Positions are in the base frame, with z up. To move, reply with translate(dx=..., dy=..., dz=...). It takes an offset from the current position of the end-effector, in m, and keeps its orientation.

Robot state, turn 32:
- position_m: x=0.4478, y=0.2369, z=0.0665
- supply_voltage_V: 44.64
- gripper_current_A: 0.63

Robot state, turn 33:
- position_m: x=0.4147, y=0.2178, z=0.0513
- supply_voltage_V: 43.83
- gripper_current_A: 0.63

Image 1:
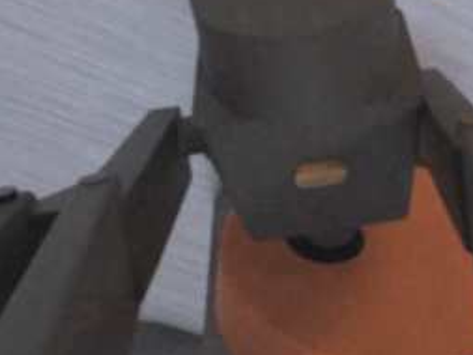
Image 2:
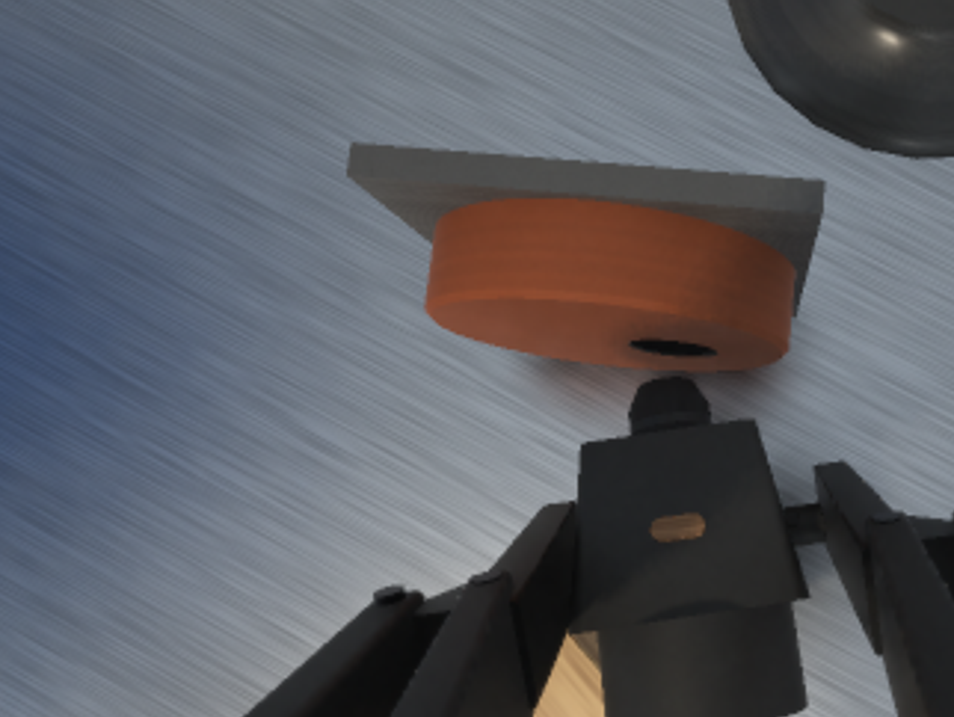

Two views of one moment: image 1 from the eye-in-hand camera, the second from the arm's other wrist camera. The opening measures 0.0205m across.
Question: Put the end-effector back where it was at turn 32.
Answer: translate(dx=0.0331, dy=0.0191, dz=0.0152)
